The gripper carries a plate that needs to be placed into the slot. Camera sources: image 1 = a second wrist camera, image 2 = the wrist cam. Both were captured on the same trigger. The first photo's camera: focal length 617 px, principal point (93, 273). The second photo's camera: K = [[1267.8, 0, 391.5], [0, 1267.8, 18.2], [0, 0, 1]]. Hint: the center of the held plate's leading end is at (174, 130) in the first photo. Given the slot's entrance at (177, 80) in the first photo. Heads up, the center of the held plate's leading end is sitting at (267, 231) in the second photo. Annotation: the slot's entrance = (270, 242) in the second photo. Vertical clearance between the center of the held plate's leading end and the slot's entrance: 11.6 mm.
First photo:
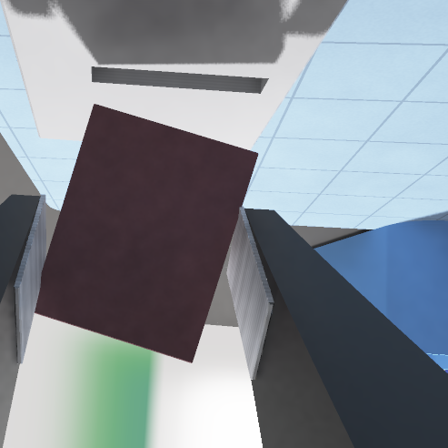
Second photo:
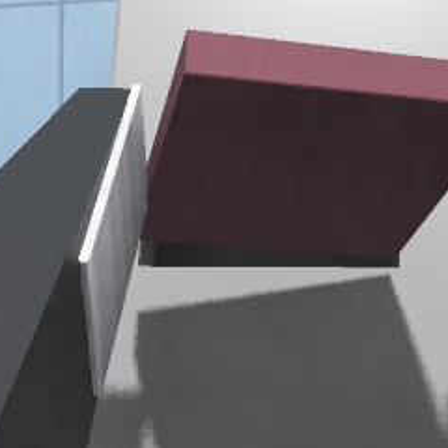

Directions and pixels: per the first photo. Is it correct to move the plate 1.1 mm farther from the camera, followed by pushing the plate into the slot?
No. Tilt the plate's back end 14 degrees right and 9 degrees closer to the camera, pivoting on its leading end. Then make that move, and slide it straight in.

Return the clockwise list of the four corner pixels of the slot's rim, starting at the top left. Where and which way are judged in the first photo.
(91, 66), (269, 78), (260, 93), (91, 82)

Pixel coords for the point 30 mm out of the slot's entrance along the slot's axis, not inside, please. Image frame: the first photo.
(168, 219)

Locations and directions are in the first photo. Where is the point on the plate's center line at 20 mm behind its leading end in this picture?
(145, 223)

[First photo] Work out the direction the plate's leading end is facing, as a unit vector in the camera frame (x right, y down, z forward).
[0.30, -0.95, -0.02]

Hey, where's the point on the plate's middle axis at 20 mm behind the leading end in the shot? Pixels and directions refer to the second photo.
(301, 167)

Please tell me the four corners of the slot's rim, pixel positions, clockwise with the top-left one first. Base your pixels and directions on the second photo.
(141, 217), (399, 218), (399, 267), (137, 266)

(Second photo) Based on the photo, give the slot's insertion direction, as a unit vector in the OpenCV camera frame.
[-0.06, 0.38, 0.92]

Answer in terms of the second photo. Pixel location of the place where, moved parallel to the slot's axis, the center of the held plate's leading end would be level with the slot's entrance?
(270, 249)

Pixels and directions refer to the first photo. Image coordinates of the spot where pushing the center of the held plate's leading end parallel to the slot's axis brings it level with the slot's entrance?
(178, 77)

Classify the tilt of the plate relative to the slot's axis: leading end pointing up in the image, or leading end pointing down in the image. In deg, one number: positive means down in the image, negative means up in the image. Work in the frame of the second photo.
9

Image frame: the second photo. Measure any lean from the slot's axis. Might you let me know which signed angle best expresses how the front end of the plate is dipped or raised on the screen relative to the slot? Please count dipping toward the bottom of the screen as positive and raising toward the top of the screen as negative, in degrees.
+9°

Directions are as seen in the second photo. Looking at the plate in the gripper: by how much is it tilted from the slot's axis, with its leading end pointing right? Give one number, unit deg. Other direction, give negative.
-13

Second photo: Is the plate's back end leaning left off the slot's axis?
no
